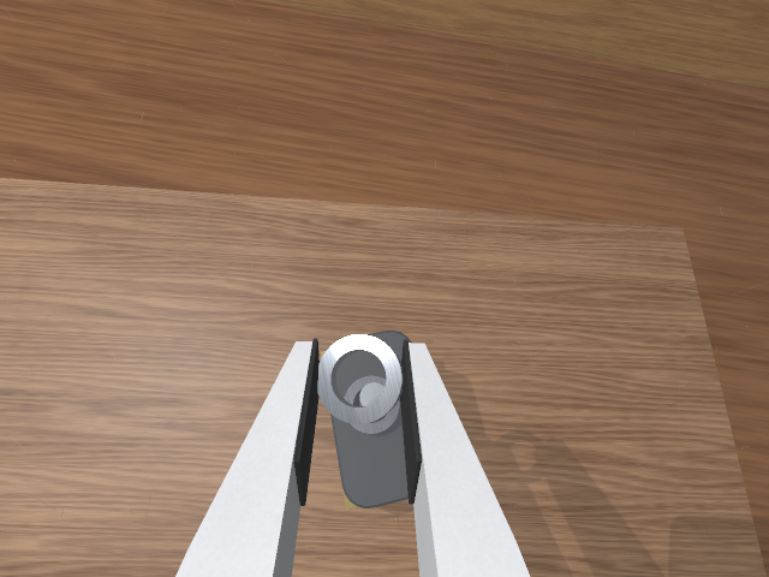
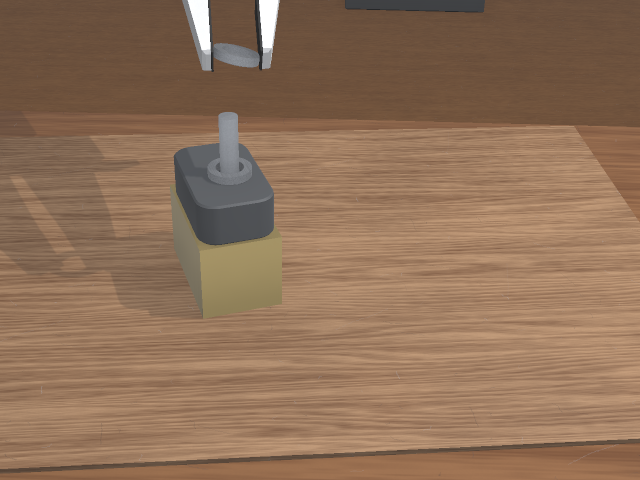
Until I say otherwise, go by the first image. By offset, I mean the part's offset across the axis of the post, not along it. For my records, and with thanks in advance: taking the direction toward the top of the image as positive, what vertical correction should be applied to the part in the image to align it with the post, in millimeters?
-1.9 mm
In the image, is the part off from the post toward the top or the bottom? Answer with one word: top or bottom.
top
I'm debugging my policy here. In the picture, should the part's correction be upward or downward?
Downward
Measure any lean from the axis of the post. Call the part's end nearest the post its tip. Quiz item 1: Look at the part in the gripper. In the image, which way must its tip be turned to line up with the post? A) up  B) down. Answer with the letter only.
B
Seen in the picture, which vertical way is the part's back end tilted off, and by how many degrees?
Down, 8°
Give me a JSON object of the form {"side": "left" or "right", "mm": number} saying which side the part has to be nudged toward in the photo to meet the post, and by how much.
{"side": "right", "mm": 4.2}
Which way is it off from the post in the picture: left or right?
Left
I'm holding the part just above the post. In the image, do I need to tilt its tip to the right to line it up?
No
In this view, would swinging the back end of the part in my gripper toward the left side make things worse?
Yes
